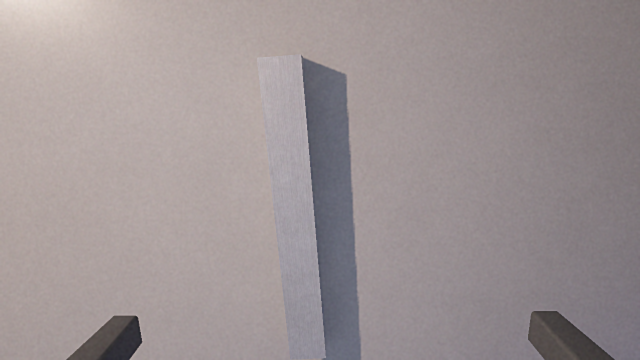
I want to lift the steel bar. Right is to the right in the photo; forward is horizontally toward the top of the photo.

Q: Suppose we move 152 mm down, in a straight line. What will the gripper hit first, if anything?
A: Nothing

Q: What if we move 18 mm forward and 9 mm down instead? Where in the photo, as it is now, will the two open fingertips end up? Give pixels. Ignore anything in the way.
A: (148, 256) and (520, 251)

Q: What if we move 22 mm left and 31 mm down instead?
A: (123, 273) and (418, 269)

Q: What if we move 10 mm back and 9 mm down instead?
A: (158, 339) and (505, 336)

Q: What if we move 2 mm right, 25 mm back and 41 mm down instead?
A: (203, 315) and (467, 313)

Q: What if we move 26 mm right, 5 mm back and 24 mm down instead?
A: (253, 299) and (567, 295)
